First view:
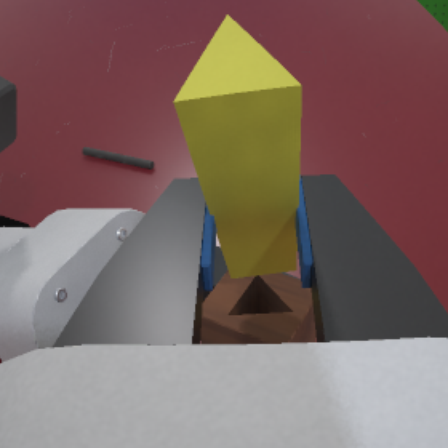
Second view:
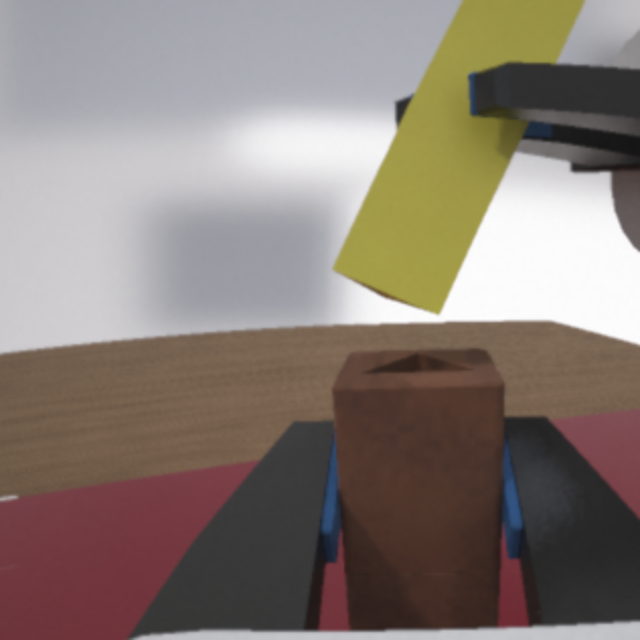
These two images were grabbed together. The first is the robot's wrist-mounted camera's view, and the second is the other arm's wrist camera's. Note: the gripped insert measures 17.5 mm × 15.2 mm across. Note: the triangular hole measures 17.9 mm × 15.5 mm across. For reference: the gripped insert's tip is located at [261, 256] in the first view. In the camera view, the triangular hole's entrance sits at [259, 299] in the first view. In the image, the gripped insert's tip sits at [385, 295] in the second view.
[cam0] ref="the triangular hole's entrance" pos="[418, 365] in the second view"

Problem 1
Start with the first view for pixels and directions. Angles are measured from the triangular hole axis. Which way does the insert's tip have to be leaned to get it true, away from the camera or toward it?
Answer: Toward
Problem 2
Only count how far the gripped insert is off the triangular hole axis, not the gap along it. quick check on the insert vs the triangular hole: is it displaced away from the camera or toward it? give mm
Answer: away from the camera, 4.9 mm
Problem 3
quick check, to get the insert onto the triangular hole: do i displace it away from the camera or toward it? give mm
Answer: toward the camera, 4.9 mm
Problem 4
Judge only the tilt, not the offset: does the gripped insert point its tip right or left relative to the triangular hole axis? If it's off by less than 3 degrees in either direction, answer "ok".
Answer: ok
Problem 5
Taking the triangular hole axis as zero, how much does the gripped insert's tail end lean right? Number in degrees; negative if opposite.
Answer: -2
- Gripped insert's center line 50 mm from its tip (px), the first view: [248, 166]
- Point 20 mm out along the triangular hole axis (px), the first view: [257, 245]
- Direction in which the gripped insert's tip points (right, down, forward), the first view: [0.08, 0.36, 0.93]
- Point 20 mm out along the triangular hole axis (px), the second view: [414, 239]
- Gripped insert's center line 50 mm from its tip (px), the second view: [509, 30]
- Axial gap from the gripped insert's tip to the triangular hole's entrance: 11.6 mm
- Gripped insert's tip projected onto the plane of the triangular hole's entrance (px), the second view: [387, 367]
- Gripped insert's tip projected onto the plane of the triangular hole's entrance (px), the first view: [262, 287]
